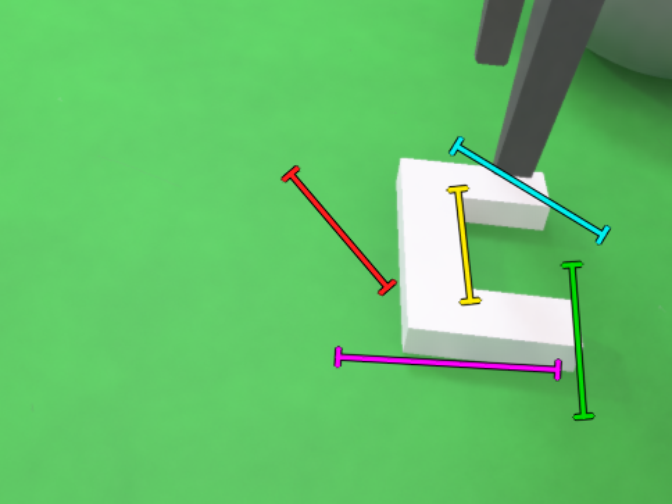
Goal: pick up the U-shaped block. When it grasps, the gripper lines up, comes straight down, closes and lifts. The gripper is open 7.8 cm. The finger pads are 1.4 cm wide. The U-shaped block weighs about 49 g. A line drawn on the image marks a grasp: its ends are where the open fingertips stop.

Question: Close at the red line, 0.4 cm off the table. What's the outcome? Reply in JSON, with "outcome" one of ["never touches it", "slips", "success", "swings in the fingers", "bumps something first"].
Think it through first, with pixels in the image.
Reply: Open fingertips: (290, 173) and (387, 287)
Way in: a finger hits the U-shaped block at (405, 274).
Answer: {"outcome": "bumps something first"}
